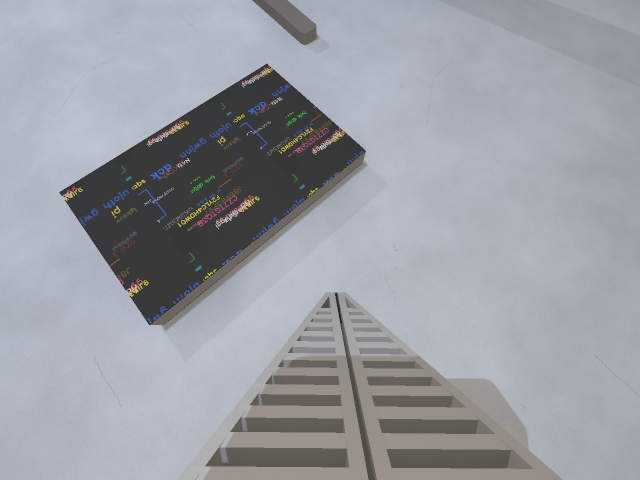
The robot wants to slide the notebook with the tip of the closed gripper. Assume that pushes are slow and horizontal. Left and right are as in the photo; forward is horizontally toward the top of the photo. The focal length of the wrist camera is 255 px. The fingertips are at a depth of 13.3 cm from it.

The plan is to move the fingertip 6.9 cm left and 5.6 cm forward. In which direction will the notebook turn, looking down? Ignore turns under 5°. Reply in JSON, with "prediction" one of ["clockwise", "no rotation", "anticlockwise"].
{"prediction": "clockwise"}

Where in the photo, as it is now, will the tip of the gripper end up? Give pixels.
(216, 205)
